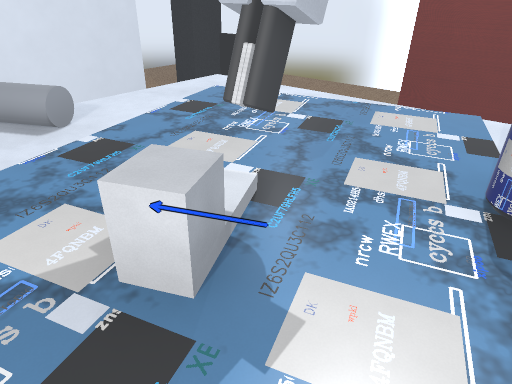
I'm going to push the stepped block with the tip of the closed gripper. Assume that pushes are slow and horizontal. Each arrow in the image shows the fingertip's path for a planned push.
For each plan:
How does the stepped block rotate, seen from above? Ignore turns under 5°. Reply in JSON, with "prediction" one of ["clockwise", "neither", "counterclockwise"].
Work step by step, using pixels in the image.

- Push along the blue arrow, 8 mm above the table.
Center of mass: (185, 211)
Path: (266, 225) to (151, 205)
Looking along the push, its line passes 18 mm right of the center of mass.
Pushing on the right turns it counterclockwise.
Answer: {"prediction": "counterclockwise"}
